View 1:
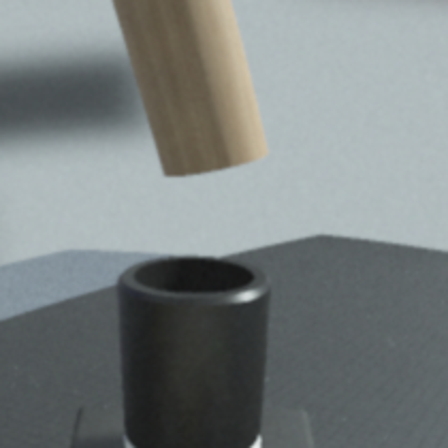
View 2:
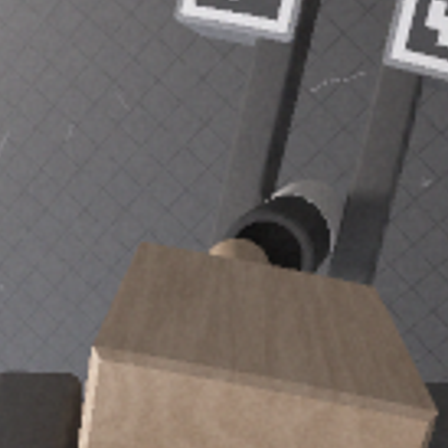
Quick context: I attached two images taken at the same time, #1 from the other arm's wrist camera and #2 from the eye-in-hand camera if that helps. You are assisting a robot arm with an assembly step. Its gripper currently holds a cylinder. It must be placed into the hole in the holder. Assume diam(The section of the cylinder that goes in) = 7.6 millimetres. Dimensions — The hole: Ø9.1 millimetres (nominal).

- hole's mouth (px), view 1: [193, 274]
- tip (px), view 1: [215, 162]
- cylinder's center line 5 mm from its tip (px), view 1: [198, 96]
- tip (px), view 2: [236, 271]
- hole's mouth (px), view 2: [266, 256]
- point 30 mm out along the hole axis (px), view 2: [194, 323]
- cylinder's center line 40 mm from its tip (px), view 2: [235, 402]
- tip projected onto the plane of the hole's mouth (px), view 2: [254, 255]
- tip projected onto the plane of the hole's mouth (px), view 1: [213, 273]
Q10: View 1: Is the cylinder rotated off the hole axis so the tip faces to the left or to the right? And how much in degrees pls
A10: right, 14°
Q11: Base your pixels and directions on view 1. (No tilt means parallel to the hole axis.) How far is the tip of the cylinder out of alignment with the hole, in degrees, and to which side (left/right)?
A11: 14 degrees, right
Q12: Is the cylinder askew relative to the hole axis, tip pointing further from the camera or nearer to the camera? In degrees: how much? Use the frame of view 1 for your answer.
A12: further, 2°
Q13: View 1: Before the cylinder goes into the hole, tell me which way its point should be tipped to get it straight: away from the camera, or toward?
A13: Toward
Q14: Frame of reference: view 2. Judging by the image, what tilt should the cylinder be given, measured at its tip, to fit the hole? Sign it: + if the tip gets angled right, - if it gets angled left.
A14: 14°
